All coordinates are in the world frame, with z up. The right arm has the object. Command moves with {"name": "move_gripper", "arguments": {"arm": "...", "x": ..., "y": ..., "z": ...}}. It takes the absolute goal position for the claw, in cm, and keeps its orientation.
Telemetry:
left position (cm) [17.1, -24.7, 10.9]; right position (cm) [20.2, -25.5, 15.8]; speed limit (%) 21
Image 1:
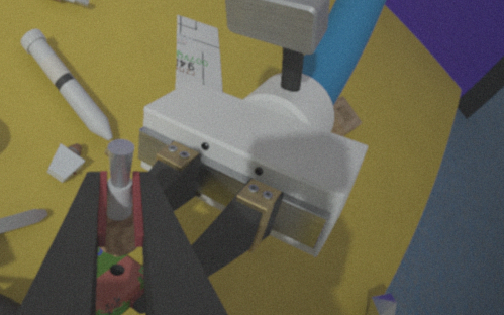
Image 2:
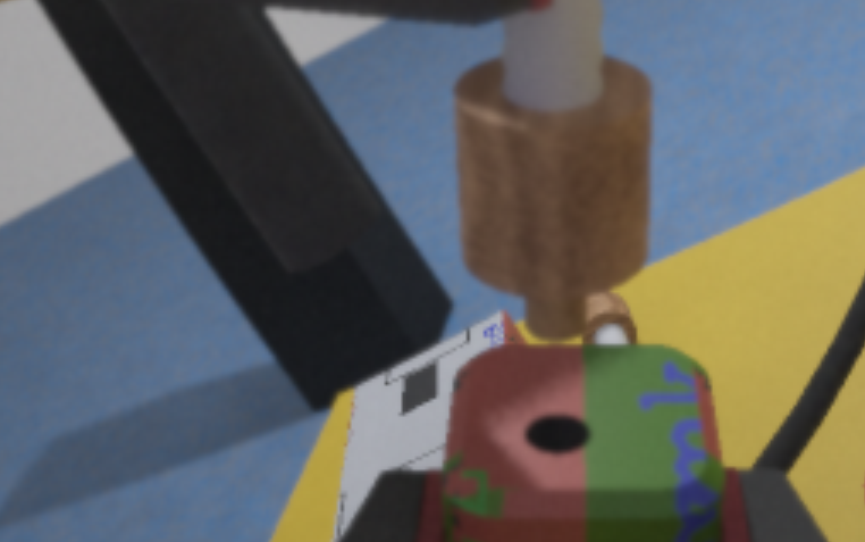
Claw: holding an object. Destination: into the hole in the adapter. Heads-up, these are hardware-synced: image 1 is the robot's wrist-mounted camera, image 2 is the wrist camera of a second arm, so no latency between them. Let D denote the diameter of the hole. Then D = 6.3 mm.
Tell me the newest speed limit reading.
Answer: 21%

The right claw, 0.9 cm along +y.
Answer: {"name": "move_gripper", "arguments": {"arm": "right", "x": 20.2, "y": -24.6, "z": 15.8}}
